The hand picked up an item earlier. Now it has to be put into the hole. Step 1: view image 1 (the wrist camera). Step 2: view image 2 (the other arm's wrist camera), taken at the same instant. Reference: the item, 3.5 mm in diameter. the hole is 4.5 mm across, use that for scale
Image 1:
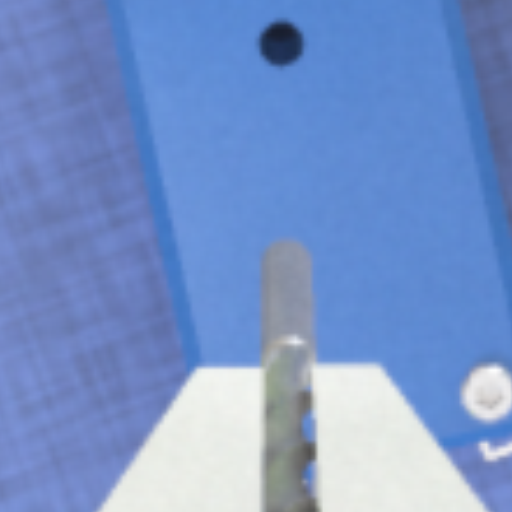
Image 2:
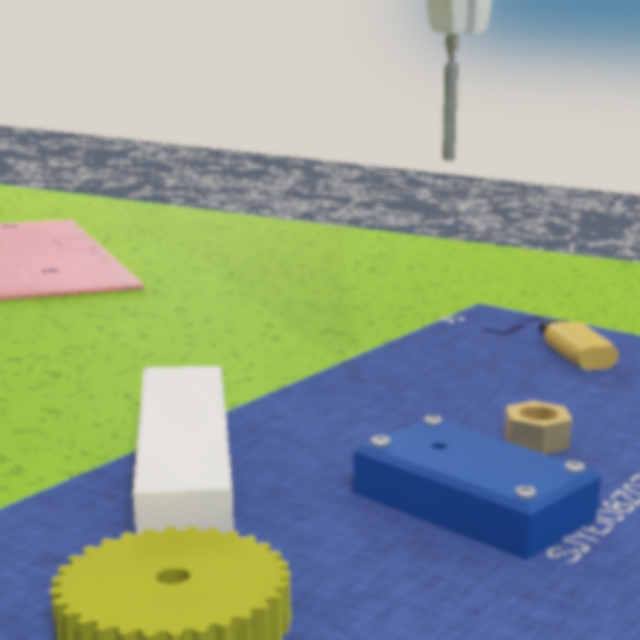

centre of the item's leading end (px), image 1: [286, 262]
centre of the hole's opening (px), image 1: [281, 43]
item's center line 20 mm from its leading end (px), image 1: [287, 349]
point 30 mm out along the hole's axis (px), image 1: [285, 110]
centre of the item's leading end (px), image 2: [448, 160]
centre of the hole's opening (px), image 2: [439, 446]
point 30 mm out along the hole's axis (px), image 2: [443, 343]
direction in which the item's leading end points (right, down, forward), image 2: [-0.05, 0.90, 0.42]
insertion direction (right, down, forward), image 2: [-0.06, 0.91, 0.42]
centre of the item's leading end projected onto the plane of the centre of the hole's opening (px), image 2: [437, 446]
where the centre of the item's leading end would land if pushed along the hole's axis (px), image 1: [275, 45]

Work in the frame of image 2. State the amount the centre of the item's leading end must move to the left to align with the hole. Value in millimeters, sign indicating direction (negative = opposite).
-0.4

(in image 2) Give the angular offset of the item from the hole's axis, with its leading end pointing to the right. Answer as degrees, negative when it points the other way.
0
